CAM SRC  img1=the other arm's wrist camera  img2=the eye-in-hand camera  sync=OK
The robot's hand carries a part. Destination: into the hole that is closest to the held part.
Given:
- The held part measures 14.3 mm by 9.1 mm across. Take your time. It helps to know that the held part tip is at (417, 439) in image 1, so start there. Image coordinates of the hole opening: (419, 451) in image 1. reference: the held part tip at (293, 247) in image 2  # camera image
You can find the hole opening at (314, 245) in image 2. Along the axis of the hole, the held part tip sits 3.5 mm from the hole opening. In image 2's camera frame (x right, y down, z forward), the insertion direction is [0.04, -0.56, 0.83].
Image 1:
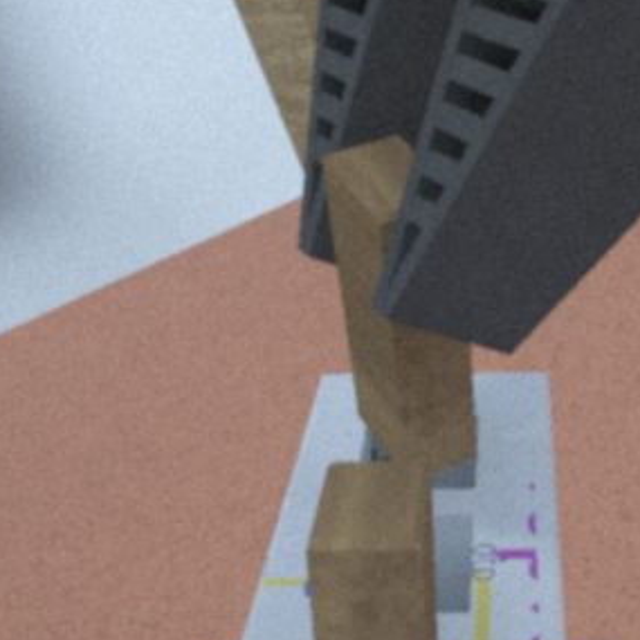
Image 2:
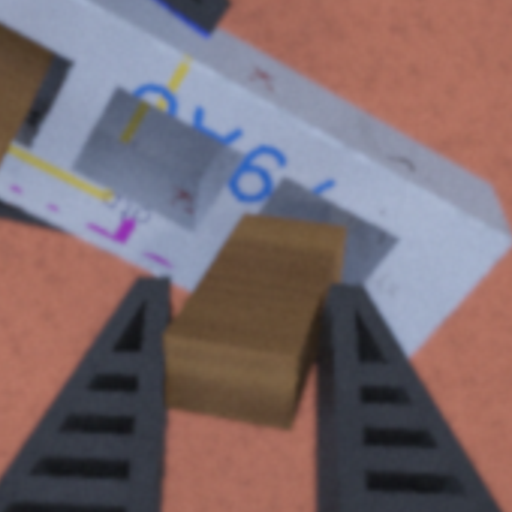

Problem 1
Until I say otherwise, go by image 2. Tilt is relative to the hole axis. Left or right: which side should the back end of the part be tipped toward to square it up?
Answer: Right

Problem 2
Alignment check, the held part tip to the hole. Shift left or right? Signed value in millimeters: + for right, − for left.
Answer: 3.0

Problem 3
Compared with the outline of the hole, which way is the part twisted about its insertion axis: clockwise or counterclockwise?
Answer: It's twisted counterclockwise.

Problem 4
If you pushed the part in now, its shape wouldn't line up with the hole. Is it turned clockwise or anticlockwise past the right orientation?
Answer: It's turned anticlockwise past it.

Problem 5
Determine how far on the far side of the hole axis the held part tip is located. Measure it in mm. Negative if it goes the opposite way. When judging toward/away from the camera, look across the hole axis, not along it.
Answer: -2.1

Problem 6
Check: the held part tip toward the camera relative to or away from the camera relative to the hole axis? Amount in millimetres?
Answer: 2.1 mm toward

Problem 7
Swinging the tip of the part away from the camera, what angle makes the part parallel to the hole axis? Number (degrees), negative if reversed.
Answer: -11

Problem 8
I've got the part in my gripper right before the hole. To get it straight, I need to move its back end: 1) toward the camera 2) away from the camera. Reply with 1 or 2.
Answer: 2

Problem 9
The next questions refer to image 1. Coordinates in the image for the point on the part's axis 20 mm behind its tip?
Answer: (404, 309)

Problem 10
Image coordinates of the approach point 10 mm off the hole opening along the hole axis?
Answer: (416, 378)

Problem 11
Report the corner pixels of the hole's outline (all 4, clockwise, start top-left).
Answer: (368, 416), (479, 415), (475, 488), (352, 490)

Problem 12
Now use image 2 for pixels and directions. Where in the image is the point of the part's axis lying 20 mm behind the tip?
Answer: (262, 310)

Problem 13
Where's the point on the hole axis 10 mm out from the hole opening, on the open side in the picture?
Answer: (318, 285)

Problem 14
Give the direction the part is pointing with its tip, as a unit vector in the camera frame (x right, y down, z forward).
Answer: [0.26, -0.40, 0.88]

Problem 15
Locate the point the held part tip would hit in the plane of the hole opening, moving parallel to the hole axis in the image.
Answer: (292, 234)

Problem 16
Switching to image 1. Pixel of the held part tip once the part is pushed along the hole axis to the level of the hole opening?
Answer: (418, 465)

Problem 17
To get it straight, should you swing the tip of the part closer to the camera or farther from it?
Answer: closer

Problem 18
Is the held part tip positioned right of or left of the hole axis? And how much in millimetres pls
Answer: 0.2 mm left
